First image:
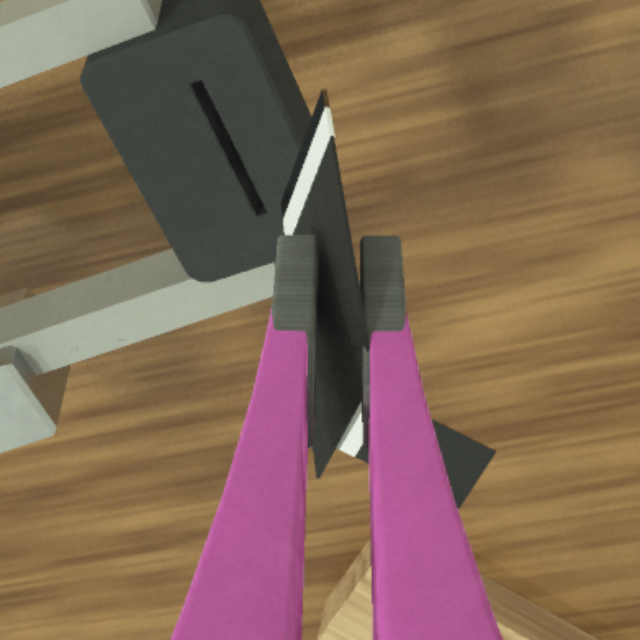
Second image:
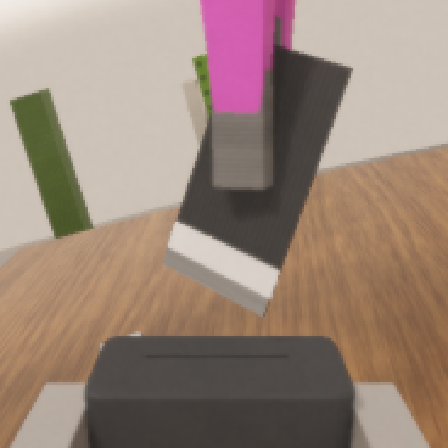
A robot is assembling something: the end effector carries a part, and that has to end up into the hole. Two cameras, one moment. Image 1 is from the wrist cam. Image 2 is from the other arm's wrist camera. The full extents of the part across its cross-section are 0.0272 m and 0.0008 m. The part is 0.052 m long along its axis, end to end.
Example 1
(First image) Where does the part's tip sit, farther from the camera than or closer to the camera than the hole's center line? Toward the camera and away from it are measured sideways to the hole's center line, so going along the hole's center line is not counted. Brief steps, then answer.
The first image: tip at (302, 148), hole at (230, 151)
The second image: tip at (211, 289), hole at (216, 355)
Let g be the gap along the axis, d the offset away from the first image's camera, and s the offset to the right in the first image
s ≈ 12.0 mm
In the first image it looks -1.8 mm out along the axis: 0.51 g + 0.86 d - 0.05 s = -1.8
In the second image it looks 13.9 mm out along the axis: 0.93 g - 0.17 d + 0.34 s = 13.9
Solving: g = 9.3 mm, d = -6.9 mm
Final answer: closer
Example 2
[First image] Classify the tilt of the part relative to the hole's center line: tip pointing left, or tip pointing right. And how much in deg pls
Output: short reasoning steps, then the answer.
Tip at (302, 148)
50 mm back along its center line: (342, 417)
If it were straight, that would be at (299, 348)
The difference has a component of 51.6 px right
At about 7.6 px/mm, that's 51.6 / 7.6 = 6.8 mm
Its tail end leans asin(6.8 / 50) = 8° that way, so its tip points left
Final answer: 8° left
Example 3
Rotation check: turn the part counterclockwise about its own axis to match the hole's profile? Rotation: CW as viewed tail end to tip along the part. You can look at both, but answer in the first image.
yes
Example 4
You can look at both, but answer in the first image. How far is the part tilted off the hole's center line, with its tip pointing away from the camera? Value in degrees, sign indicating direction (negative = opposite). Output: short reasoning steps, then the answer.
If it were straight, the part would be seen about 30° from end-on
It's seen about 47° from end-on
Its tail end leans 47 - 30 = 17° farther from the camera, so its tip points closer to the camera
Final answer: -17
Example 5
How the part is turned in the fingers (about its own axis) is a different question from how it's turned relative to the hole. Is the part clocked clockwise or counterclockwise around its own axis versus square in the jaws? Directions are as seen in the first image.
clockwise
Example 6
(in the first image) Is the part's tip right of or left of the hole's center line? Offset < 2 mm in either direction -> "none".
right
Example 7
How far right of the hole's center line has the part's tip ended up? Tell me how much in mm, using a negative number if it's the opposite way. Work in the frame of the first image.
12.0
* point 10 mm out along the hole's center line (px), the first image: (226, 182)
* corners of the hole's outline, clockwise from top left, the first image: (190, 84), (201, 80), (267, 213), (256, 217)
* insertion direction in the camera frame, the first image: [-0.02, -0.54, 0.84]
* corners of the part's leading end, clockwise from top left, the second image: (163, 264), (165, 264), (263, 315), (261, 316)
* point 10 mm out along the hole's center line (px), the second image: (216, 307)
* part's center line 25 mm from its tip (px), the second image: (249, 176)
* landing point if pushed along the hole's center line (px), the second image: (211, 331)
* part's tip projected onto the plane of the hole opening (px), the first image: (303, 120)
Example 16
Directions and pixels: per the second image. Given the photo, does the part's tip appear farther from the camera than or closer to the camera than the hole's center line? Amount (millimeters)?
13.9 mm farther
